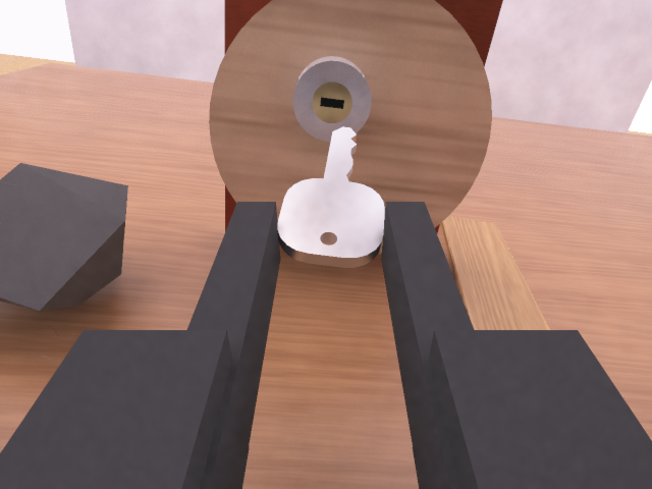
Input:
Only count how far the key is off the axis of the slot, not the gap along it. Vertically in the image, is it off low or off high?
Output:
Low

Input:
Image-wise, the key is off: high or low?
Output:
Low

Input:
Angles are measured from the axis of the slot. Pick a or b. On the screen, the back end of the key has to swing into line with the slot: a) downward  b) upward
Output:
b

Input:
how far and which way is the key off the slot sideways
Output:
4.1 mm right

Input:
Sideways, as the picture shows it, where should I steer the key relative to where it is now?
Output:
Further left

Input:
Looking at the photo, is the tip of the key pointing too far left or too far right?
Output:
It's pointing too far right.
